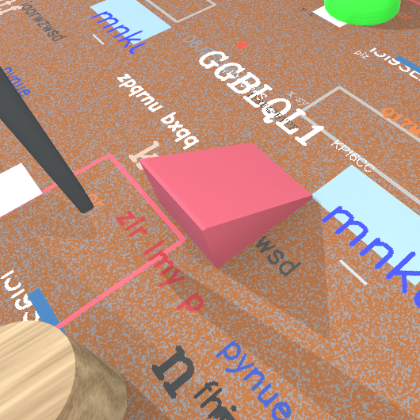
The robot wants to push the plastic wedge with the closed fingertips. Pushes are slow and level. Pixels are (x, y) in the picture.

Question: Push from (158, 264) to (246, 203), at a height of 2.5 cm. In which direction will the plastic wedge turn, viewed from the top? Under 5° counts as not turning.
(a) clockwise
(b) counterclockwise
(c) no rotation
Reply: b
